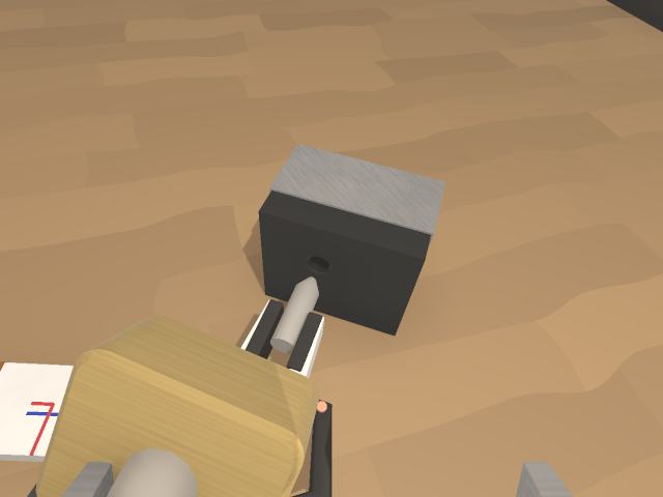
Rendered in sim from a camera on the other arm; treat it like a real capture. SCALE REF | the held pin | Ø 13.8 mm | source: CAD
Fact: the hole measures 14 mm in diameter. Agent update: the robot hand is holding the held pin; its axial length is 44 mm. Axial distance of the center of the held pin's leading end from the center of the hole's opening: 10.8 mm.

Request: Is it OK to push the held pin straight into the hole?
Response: Yes. It's lined up and straight, so slide it straight in.
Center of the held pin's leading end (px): (312,279)
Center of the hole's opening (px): (318,265)
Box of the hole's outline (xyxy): [307, 257, 329, 273]
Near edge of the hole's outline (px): (321,258)
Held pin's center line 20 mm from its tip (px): (299,307)
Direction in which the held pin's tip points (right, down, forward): [0.30, -0.72, 0.62]
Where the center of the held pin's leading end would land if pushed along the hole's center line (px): (318,265)
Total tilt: 0°
